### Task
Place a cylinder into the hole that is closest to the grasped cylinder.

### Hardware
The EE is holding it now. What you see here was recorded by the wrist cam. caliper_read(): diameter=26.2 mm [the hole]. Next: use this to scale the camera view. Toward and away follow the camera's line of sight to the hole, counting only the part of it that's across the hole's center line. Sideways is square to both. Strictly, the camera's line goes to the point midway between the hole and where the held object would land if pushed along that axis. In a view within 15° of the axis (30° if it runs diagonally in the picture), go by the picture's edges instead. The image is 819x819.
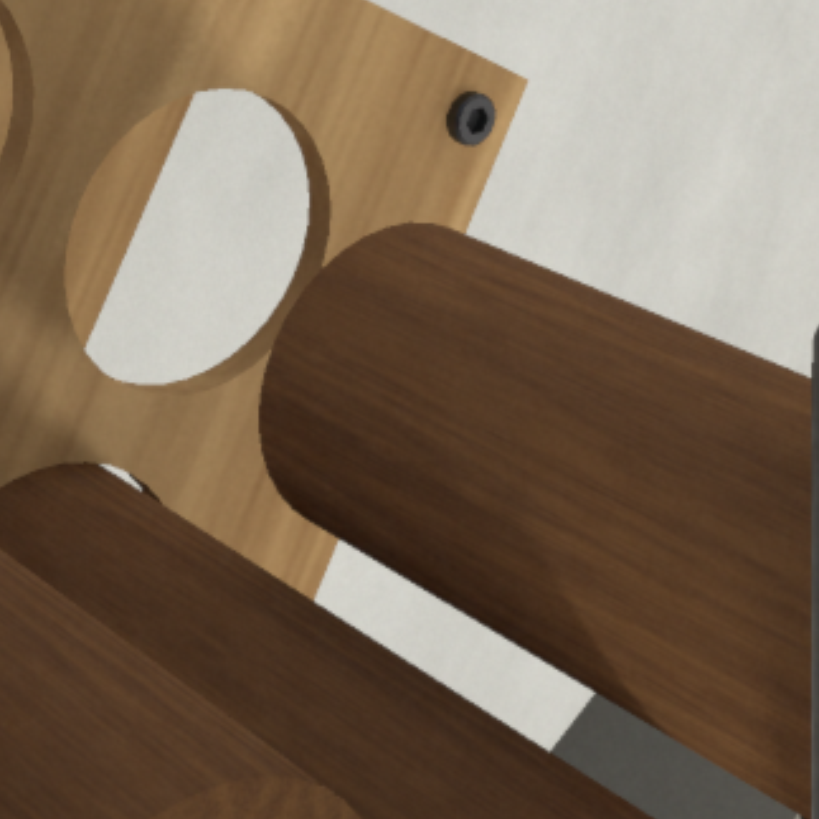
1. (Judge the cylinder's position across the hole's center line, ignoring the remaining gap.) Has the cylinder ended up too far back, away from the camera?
Yes
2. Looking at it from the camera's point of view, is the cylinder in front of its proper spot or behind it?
behind
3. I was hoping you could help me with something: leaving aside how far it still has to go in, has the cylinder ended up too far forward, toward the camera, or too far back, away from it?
back
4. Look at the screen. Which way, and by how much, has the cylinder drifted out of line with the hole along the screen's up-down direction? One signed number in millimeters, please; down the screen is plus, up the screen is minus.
+3.0 mm
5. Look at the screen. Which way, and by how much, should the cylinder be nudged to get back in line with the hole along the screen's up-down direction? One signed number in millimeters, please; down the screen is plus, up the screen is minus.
-3.0 mm
